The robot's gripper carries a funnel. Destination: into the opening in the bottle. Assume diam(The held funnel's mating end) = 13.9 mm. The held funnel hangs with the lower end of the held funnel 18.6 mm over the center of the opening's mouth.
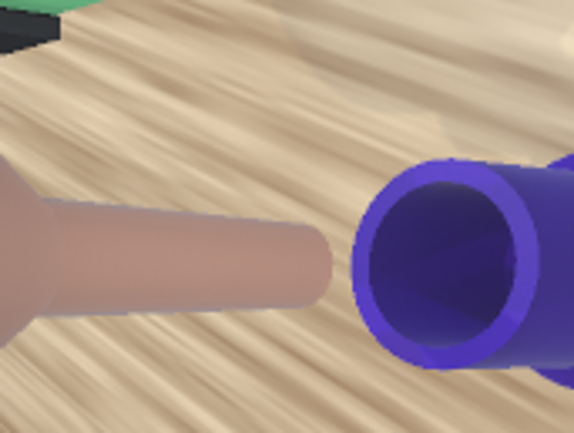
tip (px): (298, 266)
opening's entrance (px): (438, 264)
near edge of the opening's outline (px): (515, 267)
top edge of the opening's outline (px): (443, 181)
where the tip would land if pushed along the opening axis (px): (392, 269)
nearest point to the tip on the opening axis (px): (342, 261)

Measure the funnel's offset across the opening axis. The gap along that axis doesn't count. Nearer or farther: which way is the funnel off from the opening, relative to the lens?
Farther

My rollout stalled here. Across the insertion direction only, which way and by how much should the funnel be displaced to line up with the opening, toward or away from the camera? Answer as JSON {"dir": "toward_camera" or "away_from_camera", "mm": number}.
{"dir": "toward_camera", "mm": 7}
